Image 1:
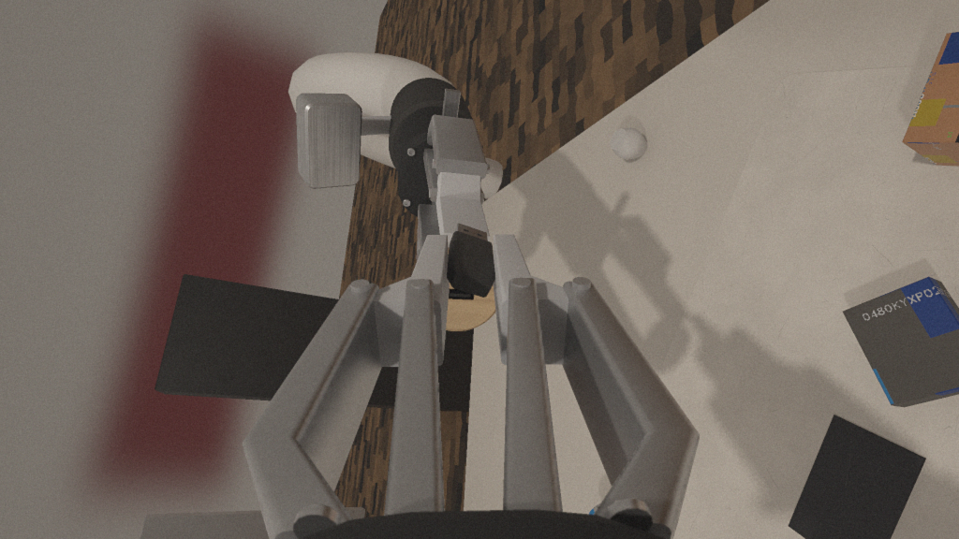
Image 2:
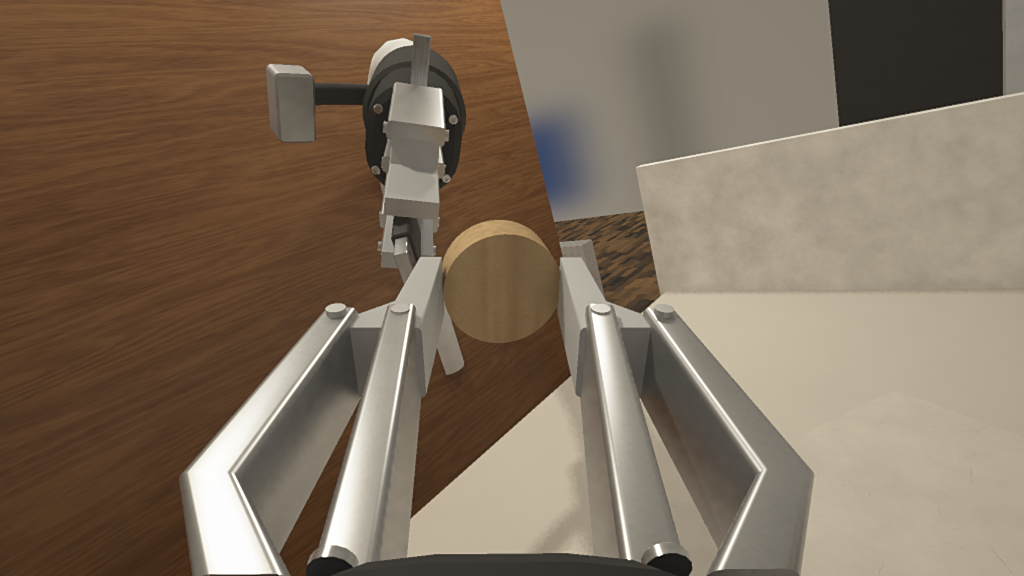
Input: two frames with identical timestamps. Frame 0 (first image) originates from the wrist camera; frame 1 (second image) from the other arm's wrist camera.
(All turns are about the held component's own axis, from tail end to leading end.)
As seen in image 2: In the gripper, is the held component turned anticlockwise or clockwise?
Anticlockwise
